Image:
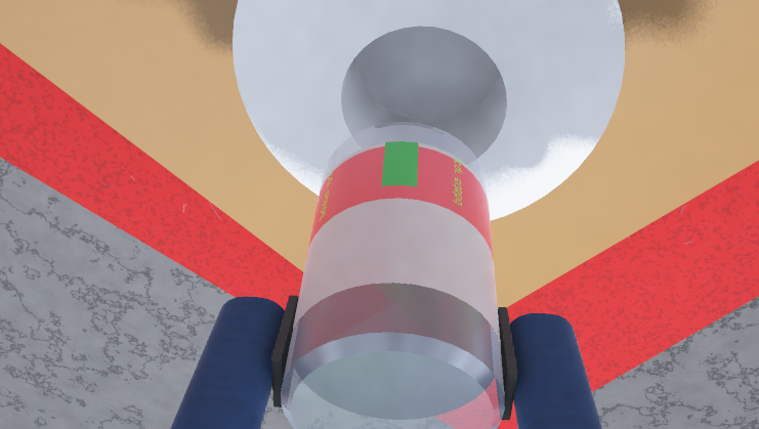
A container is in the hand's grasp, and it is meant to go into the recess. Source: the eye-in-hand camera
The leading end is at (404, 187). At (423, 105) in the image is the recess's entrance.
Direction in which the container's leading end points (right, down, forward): [0.03, -0.67, 0.74]
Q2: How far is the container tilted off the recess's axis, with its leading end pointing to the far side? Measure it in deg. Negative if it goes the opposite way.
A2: -2
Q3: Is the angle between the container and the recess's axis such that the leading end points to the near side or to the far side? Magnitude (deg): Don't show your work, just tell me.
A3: Near side, 2°
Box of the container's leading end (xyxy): [332, 125, 477, 241]
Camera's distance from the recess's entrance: 18.2 cm
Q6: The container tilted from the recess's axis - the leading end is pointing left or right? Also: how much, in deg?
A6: Left, 3°
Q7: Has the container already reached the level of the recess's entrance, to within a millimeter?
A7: No
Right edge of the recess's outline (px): (505, 115)
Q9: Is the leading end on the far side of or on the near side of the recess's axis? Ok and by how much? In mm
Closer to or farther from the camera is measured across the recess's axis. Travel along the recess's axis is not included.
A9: Far side, 9 mm
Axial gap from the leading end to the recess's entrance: 22 mm
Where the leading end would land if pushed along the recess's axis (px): (411, 136)
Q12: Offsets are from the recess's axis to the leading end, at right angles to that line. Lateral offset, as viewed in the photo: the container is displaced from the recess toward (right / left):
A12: Left
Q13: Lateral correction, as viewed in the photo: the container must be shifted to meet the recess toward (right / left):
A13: Right
